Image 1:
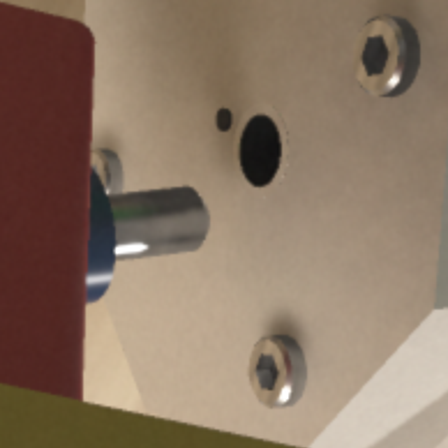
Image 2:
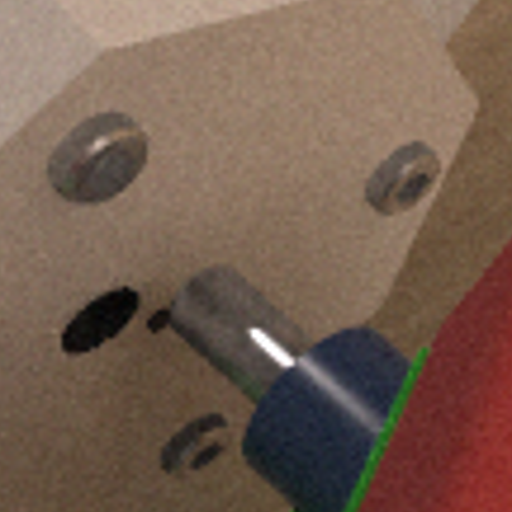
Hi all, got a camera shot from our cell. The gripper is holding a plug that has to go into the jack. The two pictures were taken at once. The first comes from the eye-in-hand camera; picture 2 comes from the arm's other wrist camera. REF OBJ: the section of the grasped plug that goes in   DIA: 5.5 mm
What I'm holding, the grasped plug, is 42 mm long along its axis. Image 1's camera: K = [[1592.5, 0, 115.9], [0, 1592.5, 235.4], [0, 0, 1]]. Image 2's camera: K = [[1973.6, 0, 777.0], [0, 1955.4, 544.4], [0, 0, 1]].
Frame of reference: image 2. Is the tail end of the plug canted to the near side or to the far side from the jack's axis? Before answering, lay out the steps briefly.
Tip at [194, 292]
10 mm back along its center line: [303, 389]
If it were straight, that would be at [296, 400]
The difference has a component of 3.9 px to the near side
At about 5.84 px/mm, that's 3.9 / 5.84 = 0.7 mm
Its tail end leans asin(0.7 / 10) = 4° that way, so its tip points to the far side
=> near side
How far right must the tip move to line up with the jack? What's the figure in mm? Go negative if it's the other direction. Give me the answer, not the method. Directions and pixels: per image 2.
-5.7
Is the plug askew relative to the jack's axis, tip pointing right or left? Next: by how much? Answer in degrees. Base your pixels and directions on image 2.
left, 5°
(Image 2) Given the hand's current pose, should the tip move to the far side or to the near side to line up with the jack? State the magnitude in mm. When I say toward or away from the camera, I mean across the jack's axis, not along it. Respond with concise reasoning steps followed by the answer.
Image 2: tip at [194, 292], jack at [100, 320]
Image 1: tip at [197, 217], jack at [260, 150]
Let g be the gap along the axis, d the offset away from image 2's camera, and s the offset to the right in image 2
s ≈ 5.7 mm
In image 2 it looks 2.3 mm out along the axis: 0.9 g + 0.44 d - 0.01 s = 2.3
In image 1 it looks 5.7 mm across the axis (down is positive): -0.82 d + 0.57 s = 5.7
Solving: g = 4.1 mm, d = -3.0 mm
=> far side, 3.0 mm
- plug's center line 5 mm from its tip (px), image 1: [145, 223]
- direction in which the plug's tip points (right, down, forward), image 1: [0.88, -0.10, 0.47]
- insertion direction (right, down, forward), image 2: [-0.69, -0.71, 0.15]
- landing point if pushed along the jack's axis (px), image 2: [153, 248]
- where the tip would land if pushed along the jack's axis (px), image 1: [238, 217]
